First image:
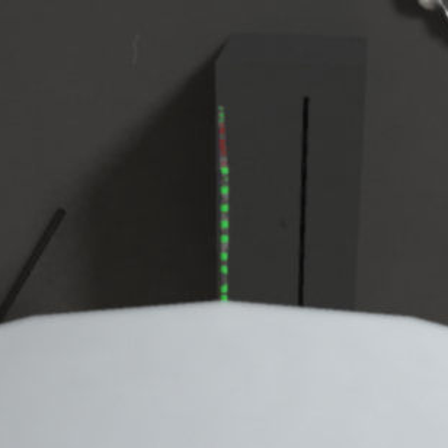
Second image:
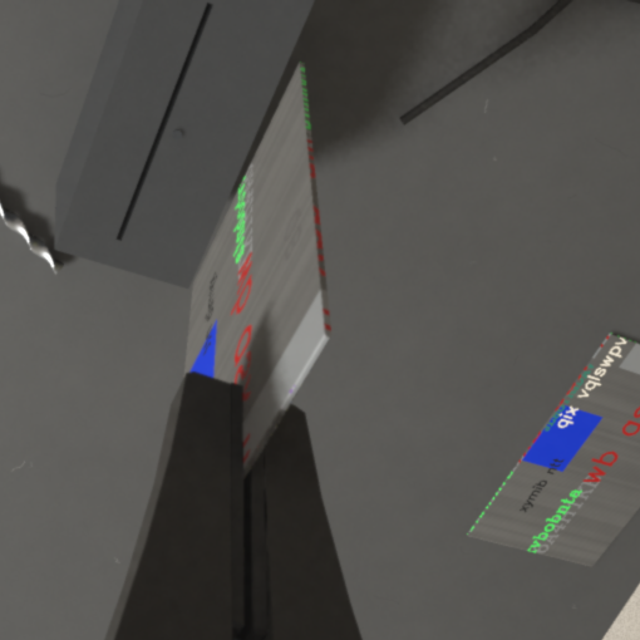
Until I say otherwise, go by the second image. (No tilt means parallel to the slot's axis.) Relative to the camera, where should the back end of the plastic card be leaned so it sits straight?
Toward the camera
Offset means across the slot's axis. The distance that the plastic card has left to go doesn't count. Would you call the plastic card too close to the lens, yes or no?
No
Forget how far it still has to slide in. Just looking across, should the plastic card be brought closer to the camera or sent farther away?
closer
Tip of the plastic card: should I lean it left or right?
Left.
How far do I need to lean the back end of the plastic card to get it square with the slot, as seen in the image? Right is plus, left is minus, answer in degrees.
10°
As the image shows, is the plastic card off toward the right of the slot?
Yes
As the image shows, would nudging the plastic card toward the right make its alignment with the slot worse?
Yes
